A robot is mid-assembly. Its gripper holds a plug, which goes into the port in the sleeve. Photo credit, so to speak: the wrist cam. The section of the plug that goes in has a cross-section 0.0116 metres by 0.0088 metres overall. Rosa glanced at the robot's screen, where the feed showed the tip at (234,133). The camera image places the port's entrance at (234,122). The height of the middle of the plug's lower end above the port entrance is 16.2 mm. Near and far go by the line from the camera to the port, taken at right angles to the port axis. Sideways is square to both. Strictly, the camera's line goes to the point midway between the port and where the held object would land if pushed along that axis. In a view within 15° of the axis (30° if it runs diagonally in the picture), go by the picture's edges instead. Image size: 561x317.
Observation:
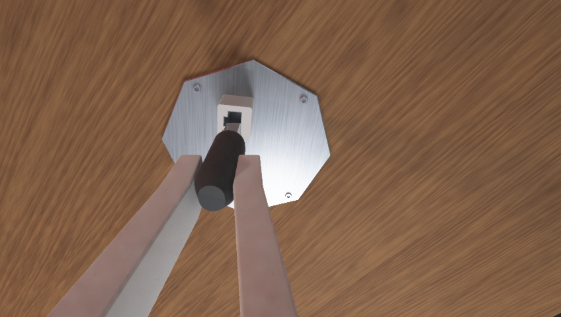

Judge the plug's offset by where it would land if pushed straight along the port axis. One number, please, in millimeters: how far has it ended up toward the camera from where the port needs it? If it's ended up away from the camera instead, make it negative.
+1 mm
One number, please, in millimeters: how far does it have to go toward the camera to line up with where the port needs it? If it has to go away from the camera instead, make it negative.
-1 mm
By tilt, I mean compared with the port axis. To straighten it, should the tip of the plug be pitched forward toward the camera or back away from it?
The tip should be pitched forward toward the camera.
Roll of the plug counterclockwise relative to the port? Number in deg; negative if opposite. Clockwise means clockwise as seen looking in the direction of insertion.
7
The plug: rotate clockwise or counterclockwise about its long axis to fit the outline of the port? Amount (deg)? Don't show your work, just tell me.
7° clockwise
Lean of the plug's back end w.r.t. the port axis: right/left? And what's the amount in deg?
1° left
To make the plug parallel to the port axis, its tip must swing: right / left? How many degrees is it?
1° left
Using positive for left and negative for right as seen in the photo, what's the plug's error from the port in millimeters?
-2 mm
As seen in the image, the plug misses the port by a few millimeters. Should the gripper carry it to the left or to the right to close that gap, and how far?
To the left, 2 mm
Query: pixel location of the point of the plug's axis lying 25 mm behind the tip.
(226,156)
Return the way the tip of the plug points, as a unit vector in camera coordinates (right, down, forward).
[-0.01, -0.46, 0.89]
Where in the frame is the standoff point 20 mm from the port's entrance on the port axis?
(229,138)
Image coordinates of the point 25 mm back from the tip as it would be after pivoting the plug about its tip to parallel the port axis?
(227,158)
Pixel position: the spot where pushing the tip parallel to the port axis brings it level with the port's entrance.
(238,121)
